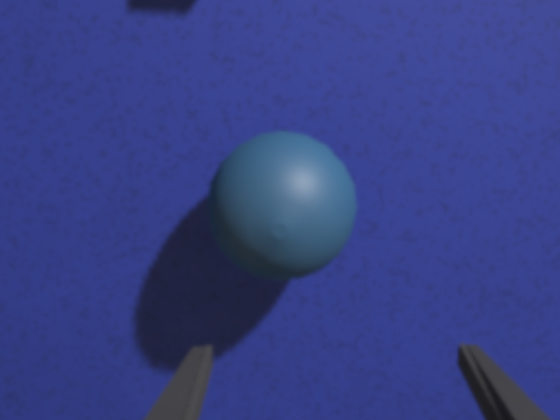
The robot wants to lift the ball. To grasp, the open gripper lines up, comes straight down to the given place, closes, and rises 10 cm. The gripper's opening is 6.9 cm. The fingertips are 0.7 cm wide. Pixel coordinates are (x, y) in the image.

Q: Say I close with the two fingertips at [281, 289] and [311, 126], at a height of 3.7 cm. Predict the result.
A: It's held firmly, and lifts cleanly.
